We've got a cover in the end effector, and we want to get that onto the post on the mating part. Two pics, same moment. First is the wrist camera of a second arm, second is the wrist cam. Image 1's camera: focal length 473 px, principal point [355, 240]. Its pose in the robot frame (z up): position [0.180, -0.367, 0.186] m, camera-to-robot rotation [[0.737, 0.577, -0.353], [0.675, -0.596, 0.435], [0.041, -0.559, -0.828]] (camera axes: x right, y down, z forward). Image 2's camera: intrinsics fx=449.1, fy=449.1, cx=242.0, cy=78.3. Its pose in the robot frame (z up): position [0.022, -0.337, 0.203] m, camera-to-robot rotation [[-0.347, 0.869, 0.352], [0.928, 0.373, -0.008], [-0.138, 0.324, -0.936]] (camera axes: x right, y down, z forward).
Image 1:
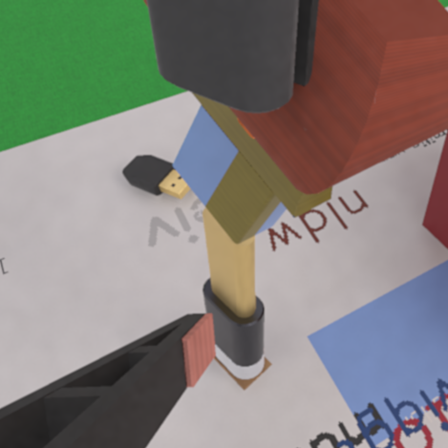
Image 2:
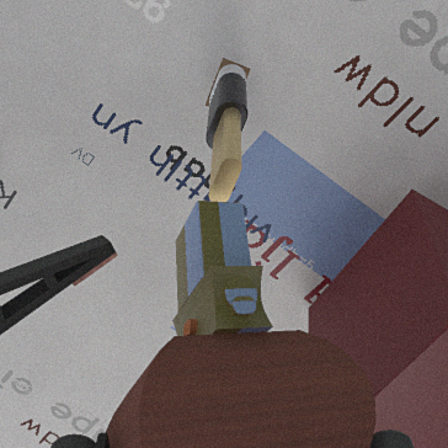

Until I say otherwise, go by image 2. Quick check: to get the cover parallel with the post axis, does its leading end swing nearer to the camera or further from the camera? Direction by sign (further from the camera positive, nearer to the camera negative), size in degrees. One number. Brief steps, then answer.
If it were straight, the cover would be seen about 40° from end-on
It's seen about 64° from end-on
Its tail end leans 64 - 40 = 24° further from the camera, so its leading end points nearer to the camera
Answer: +24
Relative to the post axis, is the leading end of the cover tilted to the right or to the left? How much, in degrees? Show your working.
Leading end at [207, 222]
30 mm back along its center line: [217, 335]
If it were straight, that would be at [200, 309]
The difference has a component of 17.9 px to the right
At about 4.15 px/mm, that's 17.9 / 4.15 = 4.3 mm
Its tail end leans asin(4.3 / 30) = 8° that way, so its leading end points to the left
Answer: Left, 8°
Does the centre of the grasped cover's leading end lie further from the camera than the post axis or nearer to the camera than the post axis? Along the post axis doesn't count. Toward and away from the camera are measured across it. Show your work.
Image 2: leading end at [207, 222], post at [225, 181]
Image 1: leading end at [224, 196], post at [228, 224]
Let g be the gap along the axis, d the offset away from image 2's camera, and s the offset to the right in image 2
s ≈ -4.8 mm
In image 2 it looks 12.0 mm out along the axis: 0.58 g + 0.82 d + 0.02 s = 12.0
In image 1 it looks 7.0 mm out along the axis: 0.68 g - 0.45 d + 0.58 s = 7.0
Solving: g = 16.5 mm, d = 3.1 mm
Answer: Further
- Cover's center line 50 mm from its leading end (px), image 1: [328, 32]
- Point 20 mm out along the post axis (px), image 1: [224, 170]
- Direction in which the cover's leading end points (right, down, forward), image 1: [-0.55, 0.52, 0.65]
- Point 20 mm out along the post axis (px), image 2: [224, 222]
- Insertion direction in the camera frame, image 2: [-0.02, -0.38, 0.92]
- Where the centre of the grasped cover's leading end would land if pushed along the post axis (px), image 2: [210, 188]
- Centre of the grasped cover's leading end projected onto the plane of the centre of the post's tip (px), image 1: [227, 239]
